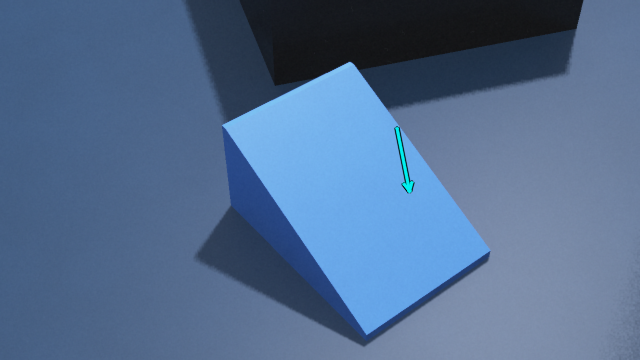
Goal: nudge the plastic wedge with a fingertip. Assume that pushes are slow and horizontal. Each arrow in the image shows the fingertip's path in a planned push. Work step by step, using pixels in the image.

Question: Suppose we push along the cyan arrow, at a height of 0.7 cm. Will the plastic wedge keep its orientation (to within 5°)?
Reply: Center of mass: (337, 187)
Path: (397, 128) to (409, 191)
Looking along the push, its line passes 2.4 cm left of the center of mass.
Pushing on the left turns it clockwise.
Answer: No.
